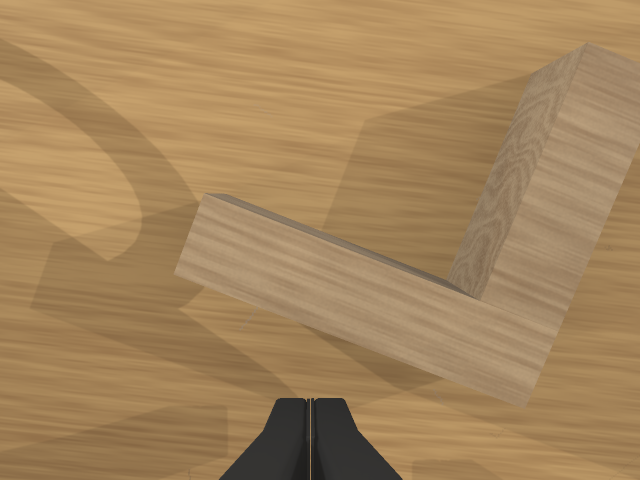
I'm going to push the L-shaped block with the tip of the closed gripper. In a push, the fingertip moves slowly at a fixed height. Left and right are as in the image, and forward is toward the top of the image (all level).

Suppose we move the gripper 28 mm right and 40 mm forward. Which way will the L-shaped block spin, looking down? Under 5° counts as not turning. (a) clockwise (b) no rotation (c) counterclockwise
b

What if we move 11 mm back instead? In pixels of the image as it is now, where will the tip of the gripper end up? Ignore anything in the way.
[310, 467]

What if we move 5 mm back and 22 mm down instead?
[310, 414]

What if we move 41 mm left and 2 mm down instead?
[165, 425]
